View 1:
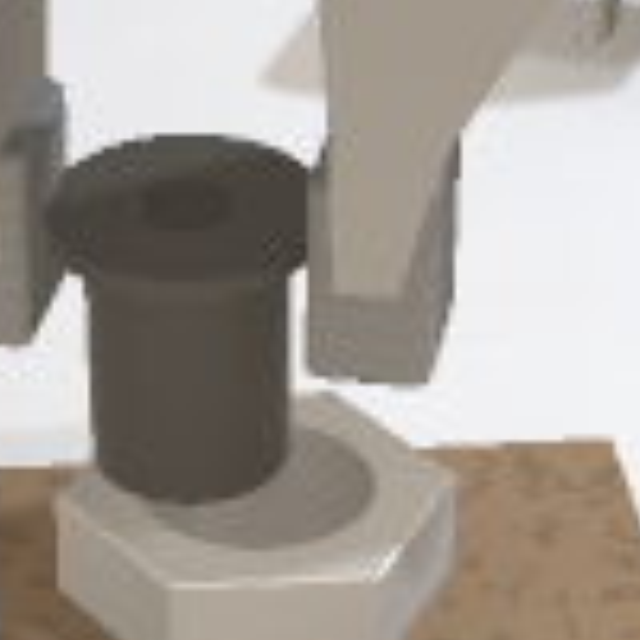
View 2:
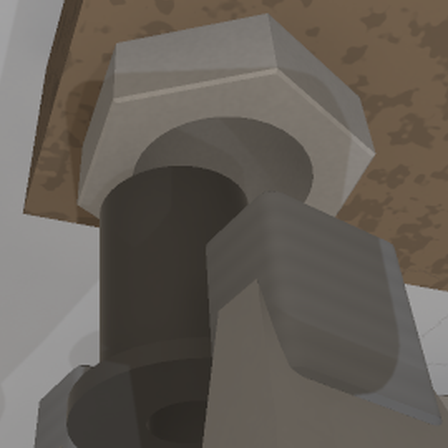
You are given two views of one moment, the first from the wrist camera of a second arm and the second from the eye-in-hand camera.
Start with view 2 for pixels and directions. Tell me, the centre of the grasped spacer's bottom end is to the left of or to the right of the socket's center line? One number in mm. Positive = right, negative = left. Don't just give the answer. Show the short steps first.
Leading end at x=174, y=215, socket at x=222, y=182
Gap along the axis ≈ 1.6 mm
Pushed straight in, it lands at x=174, y=205
Its miss has a component of 49.3 px left
Scale that way ≈ 8.31 px/mm
Offset = 49.3 / 8.31 = 5.9 mm
So: -5.9

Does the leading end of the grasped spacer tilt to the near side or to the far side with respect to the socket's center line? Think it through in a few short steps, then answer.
Leading end at x=174, y=215
20 mm back along its center line: x=187, y=372
If it were straight, that would be at x=177, y=368
The difference has a component of 4.3 px to the far side
At about 5.32 px/mm, that's 4.3 / 5.32 = 0.8 mm
Its back end leans asin(0.8 / 20) = 2° that way, so its leading end points to the near side
So: near side

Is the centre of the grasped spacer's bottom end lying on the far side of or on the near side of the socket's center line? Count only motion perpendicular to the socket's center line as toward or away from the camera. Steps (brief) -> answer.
View 2: leading end at x=174, y=215, socket at x=222, y=182
View 1: leading end at x=191, y=445, socket at x=256, y=483
Let g be the gap along the axis, d the offset away from view 2's camera, and s the offset to the right in view 2
s ≈ -5.9 mm
In view 2 it looks 3.5 mm out along the axis: 0.74 g + 0.67 d + 0.03 s = 3.5
In view 1 it looks 3.4 mm out along the axis: 0.84 g - 0.23 d - 0.48 s = 3.4
Solving: g = 1.7 mm, d = 3.6 mm
So: far side

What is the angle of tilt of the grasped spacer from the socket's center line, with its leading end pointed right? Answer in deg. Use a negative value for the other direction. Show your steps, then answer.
Leading end at x=174, y=215
20 mm back along its center line: x=187, y=372
If it were straight, that would be at x=177, y=368
The difference has a component of 9.5 px right
At about 9.8 px/mm, that's 9.5 / 9.8 = 1.0 mm
Its back end leans asin(1.0 / 20) = 3° that way, so its leading end points left
So: -3
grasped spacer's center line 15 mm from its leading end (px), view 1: x=188, y=305
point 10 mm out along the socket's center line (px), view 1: x=257, y=387
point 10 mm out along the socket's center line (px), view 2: x=228, y=250
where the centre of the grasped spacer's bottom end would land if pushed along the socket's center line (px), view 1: x=191, y=460
